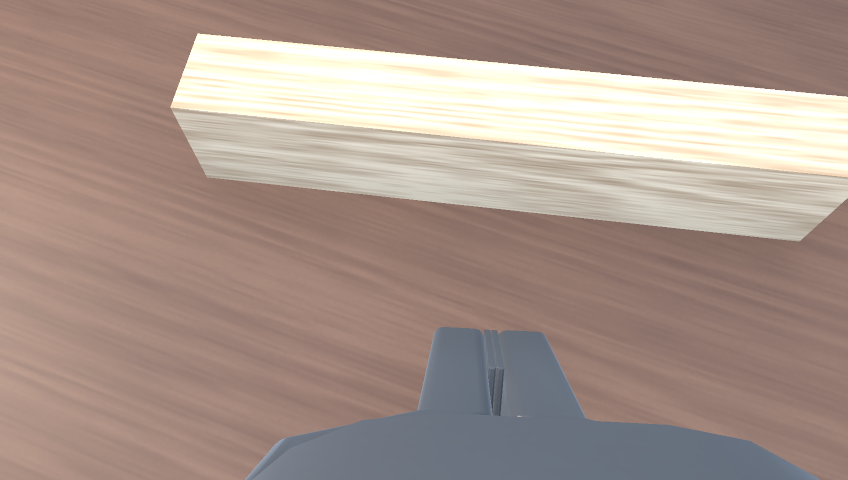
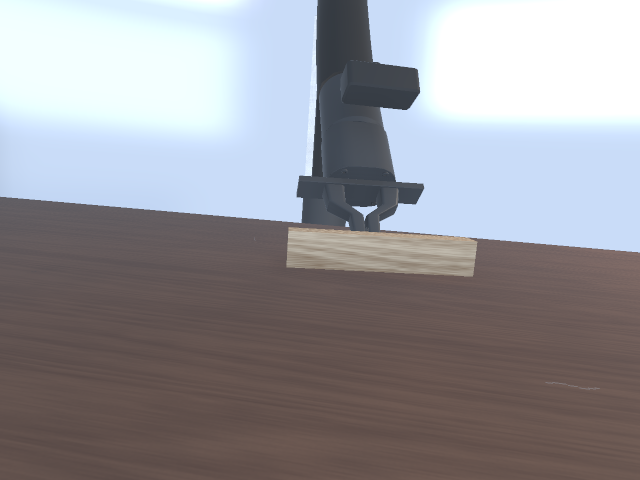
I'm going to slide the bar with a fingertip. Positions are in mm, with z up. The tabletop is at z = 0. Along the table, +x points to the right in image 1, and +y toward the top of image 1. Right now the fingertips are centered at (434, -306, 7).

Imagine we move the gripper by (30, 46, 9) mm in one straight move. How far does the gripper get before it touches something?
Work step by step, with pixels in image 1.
Path of the gripper's tip: (488, 361) to (636, 119)
Height above the table: 7 mm to 16 mm
After 34 mm, a finger hits the bar at (631, 175).
Answer: About 34 mm
